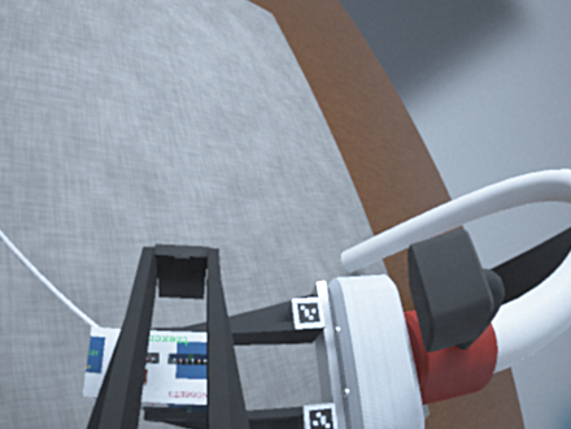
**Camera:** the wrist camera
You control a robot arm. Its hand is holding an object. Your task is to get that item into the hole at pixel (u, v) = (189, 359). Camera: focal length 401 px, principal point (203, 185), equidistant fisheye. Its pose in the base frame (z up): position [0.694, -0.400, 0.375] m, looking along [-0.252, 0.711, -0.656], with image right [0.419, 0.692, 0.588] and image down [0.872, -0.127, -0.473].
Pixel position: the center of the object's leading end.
(181, 294)
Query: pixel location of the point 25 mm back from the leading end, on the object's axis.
(181, 258)
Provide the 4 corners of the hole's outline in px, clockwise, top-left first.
(167, 352), (212, 354), (211, 365), (167, 364)
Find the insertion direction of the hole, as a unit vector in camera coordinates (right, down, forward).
[-0.02, 0.65, 0.76]
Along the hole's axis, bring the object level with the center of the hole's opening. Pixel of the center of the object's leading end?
(183, 313)
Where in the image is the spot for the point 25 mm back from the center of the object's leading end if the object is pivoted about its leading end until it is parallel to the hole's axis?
(179, 268)
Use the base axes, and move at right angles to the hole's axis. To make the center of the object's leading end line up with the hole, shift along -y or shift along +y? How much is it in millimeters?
-y, 11.1 mm
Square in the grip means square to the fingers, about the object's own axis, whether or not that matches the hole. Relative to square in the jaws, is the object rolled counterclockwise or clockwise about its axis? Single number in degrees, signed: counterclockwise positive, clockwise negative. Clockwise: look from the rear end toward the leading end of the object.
-1
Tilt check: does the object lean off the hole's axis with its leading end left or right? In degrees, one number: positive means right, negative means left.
-2
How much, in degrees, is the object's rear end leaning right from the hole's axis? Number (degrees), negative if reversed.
2
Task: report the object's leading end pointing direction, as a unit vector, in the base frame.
[0.52, 0.30, -0.80]
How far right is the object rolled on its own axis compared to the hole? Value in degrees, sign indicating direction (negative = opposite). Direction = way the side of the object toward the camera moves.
-1
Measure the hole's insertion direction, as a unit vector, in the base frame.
[0.37, 0.45, -0.82]
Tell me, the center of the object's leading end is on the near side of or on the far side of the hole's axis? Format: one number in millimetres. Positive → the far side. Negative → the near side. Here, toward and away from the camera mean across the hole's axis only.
24.9
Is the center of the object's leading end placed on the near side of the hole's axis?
No
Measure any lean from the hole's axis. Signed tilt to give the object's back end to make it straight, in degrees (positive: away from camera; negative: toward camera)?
-12°
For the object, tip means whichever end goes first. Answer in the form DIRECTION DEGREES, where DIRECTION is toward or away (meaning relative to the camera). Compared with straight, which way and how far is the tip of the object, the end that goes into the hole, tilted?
toward 12
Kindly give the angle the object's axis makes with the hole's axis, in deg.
12°
